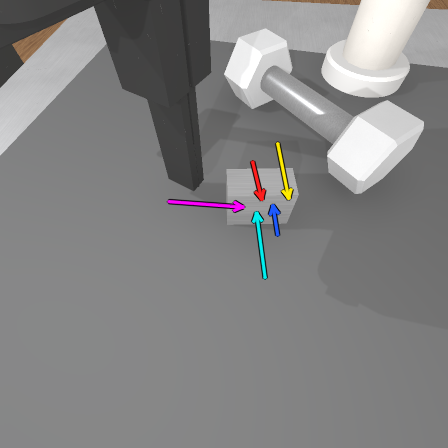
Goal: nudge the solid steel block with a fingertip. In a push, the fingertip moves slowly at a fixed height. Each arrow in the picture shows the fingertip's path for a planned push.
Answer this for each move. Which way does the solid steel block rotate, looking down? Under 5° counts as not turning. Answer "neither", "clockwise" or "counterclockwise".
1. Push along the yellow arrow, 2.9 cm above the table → clockwise
